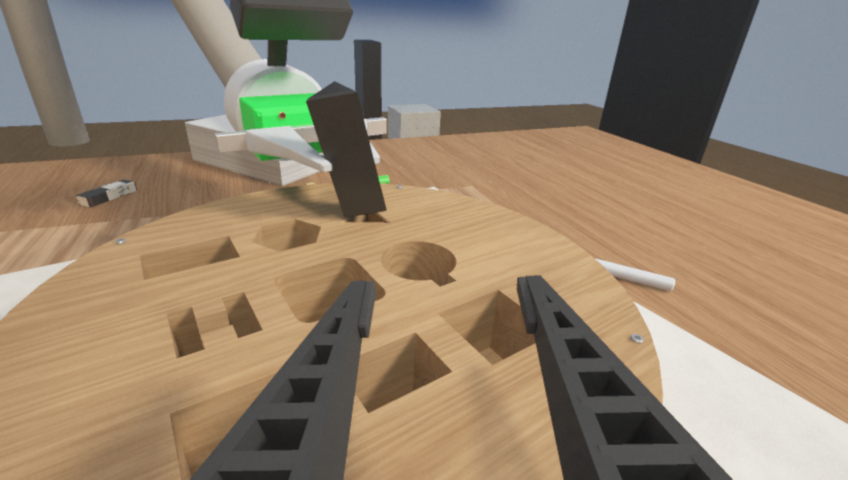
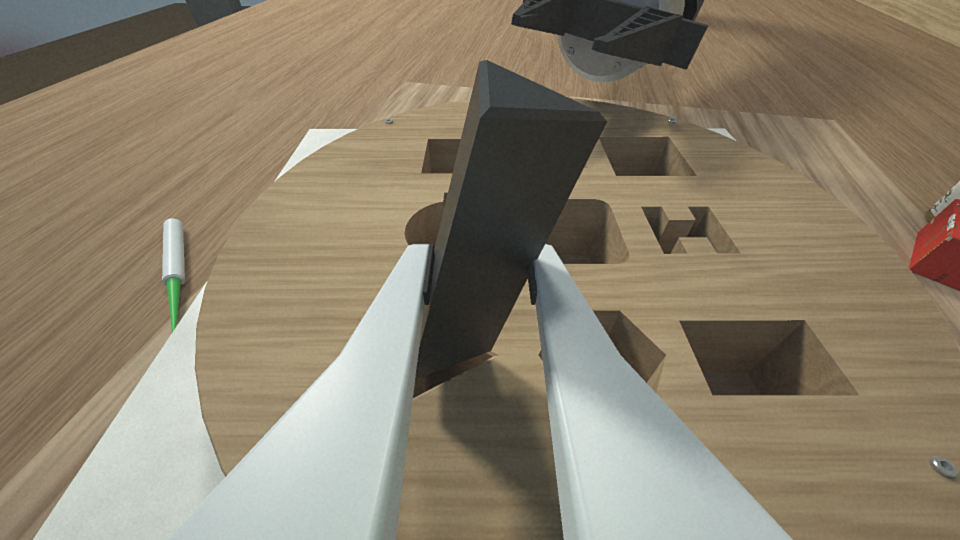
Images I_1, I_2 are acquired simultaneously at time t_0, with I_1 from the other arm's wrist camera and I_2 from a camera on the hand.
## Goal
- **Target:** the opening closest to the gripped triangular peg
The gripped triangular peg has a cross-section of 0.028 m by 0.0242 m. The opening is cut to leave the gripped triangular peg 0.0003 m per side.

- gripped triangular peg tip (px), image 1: [366, 208]
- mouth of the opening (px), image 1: [366, 216]
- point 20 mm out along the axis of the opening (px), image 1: [365, 188]
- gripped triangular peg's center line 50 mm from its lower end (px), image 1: [346, 138]
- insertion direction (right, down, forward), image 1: [-0.05, 0.88, 0.47]
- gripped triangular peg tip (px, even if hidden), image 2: [441, 345]
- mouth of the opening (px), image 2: [442, 355]
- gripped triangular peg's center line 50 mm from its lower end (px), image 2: [482, 222]
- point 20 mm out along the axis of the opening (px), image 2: [437, 319]
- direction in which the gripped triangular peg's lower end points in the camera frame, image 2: [-0.26, 0.69, 0.67]
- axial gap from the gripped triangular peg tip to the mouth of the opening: 5.7 mm
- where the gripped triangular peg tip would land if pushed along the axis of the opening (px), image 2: [442, 355]
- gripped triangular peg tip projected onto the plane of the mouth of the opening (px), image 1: [366, 216]
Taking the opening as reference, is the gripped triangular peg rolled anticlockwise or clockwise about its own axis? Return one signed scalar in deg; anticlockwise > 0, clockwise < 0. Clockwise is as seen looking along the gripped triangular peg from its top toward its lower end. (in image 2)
0
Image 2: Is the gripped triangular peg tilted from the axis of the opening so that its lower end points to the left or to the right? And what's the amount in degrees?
left, 15°
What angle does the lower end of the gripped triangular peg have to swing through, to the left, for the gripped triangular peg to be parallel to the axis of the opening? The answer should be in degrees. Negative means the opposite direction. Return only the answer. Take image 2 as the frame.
-15
